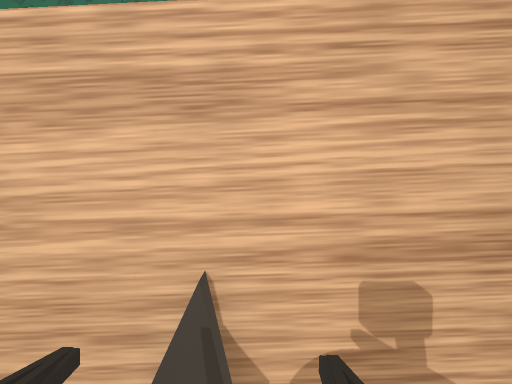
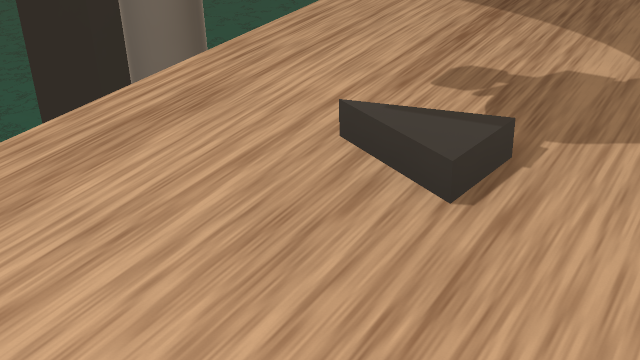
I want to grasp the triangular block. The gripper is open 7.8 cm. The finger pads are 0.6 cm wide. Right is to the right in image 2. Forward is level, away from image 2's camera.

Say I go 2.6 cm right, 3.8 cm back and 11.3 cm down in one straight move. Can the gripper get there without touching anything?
Yes
